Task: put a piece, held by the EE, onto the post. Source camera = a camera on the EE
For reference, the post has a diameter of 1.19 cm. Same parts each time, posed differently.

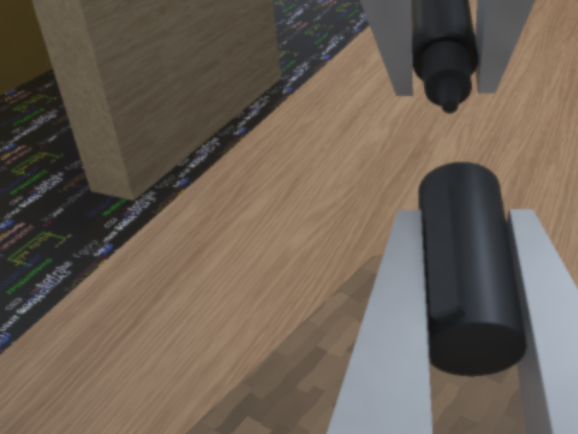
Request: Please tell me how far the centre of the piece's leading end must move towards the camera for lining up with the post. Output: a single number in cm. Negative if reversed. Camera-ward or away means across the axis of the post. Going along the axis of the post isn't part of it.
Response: 0.00
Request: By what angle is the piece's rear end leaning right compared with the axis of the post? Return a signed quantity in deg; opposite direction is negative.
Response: 0
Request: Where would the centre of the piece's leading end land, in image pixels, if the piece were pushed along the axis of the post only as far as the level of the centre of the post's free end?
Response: (450, 107)

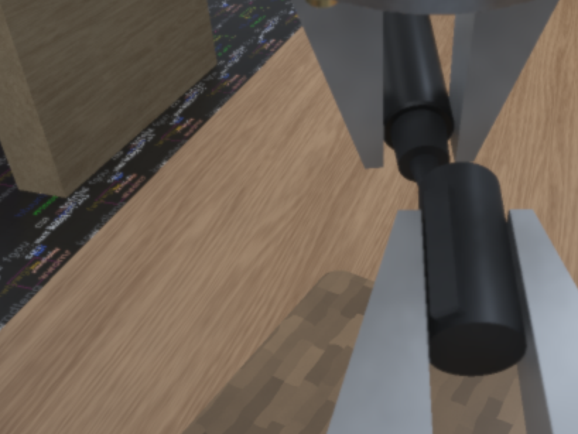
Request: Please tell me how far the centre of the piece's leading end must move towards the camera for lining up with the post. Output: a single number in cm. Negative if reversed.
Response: -0.10
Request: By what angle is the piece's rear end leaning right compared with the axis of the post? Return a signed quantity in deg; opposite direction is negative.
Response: -4
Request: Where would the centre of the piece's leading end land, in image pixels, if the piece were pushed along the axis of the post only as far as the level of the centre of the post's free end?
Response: (456, 179)
